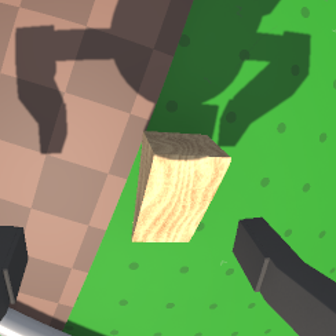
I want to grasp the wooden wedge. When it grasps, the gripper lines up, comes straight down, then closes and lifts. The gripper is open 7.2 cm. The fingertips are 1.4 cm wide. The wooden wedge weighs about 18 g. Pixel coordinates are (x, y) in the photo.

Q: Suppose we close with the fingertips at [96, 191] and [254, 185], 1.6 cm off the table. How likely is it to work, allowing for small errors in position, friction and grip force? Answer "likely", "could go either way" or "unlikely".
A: likely
